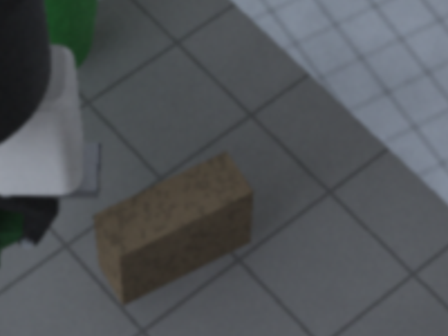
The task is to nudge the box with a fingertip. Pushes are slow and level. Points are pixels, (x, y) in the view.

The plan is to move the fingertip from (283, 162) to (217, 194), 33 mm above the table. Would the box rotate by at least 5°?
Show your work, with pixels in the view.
In the view, it goes mostly left.
The center of mass is at (174, 229). Projected to the push's height, it's at (174, 215).
The push's line passes through the center of mass.
Pushing left, through the center of mass, slides it with almost no turn.
Answer: No
